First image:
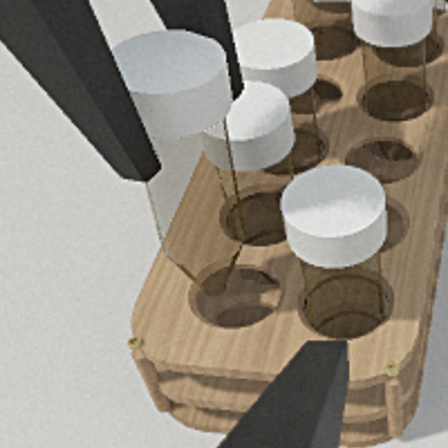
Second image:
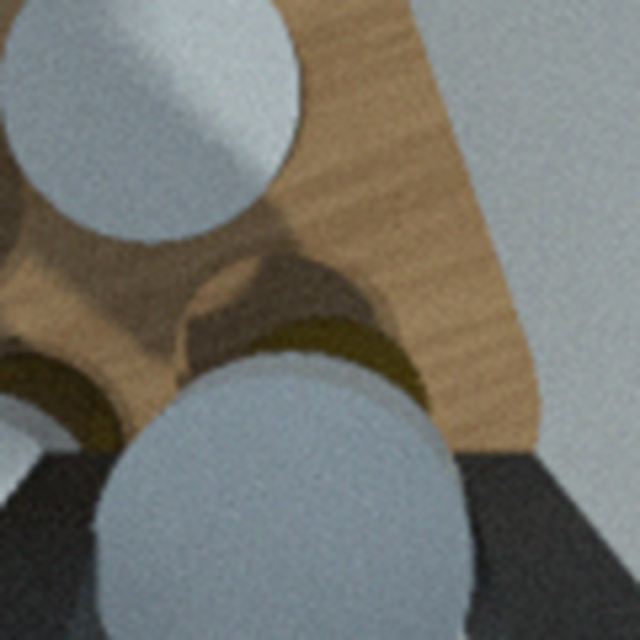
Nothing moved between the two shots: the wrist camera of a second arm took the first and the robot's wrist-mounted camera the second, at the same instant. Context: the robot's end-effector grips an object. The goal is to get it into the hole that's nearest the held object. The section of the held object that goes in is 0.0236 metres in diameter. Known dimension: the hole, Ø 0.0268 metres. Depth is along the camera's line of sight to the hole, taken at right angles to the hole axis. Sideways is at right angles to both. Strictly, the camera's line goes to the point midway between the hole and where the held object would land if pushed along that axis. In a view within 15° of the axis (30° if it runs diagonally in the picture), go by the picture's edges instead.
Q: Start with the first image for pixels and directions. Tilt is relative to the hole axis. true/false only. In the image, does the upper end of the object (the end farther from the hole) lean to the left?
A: false
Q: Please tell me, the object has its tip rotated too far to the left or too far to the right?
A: Too far to the left.
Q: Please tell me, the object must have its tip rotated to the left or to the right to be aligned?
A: To the right.
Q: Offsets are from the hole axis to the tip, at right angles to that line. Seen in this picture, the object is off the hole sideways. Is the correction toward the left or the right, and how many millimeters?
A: Toward the right, 6.5 mm
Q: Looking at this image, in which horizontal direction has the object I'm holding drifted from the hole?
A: To the left.
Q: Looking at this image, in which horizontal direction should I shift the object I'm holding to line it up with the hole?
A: To the right.
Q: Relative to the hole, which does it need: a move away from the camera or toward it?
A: away
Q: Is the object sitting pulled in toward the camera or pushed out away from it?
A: Pulled in toward the camera, 2.4 mm.
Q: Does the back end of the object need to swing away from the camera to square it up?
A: No
